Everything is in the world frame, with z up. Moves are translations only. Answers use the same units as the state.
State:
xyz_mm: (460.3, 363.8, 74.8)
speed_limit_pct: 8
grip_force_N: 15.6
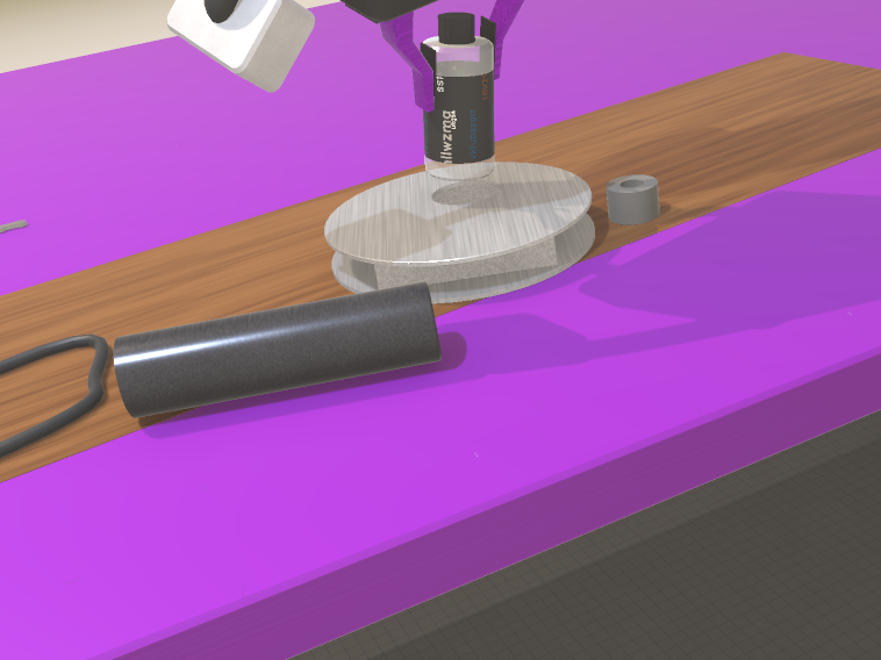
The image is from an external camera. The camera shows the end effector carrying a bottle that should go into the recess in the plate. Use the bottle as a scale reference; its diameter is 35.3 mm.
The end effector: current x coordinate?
460.3
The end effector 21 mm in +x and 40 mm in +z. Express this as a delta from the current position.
(21.0, 0.0, 40.0)
